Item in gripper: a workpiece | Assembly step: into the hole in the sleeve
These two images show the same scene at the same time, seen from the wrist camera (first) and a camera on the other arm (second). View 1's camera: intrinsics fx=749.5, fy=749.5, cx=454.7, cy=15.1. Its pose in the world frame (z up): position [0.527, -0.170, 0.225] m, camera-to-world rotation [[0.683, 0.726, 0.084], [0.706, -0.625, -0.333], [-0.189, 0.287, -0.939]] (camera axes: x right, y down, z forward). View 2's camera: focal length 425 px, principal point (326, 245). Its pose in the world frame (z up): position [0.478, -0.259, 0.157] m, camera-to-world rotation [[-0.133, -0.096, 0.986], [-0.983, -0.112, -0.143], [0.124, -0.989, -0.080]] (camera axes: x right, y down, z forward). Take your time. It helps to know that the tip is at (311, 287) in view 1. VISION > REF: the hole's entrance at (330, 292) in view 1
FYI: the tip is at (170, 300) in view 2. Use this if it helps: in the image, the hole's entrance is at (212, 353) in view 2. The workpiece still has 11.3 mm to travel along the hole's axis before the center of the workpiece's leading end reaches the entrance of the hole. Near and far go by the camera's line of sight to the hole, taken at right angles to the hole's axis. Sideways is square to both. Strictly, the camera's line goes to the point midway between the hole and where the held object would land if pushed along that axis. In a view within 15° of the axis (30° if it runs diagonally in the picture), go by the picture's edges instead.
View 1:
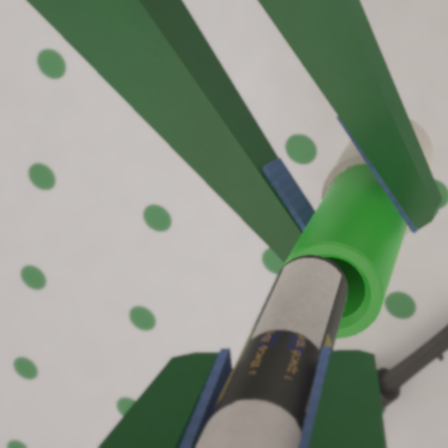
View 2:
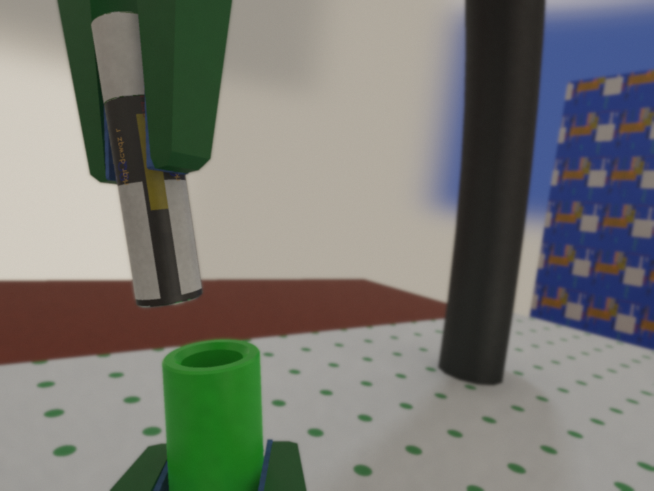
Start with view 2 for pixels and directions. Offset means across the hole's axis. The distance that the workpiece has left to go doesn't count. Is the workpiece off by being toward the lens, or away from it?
Toward the lens, 4.1 mm.

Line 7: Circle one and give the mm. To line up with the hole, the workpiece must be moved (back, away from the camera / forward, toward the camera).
Back, away from the camera, 4.1 mm

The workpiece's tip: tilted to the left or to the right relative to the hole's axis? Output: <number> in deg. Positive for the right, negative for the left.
5

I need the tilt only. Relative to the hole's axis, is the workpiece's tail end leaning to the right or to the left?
left

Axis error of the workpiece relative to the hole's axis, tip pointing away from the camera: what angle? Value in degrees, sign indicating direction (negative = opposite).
-2

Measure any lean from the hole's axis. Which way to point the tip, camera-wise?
Away from the camera.
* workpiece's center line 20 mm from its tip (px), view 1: (279, 374)
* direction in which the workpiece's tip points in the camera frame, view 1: [0.00, -0.15, 0.99]
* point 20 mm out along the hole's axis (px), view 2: (207, 244)
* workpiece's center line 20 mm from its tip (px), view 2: (152, 179)
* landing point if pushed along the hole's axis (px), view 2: (174, 366)
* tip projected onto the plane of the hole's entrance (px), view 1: (331, 248)
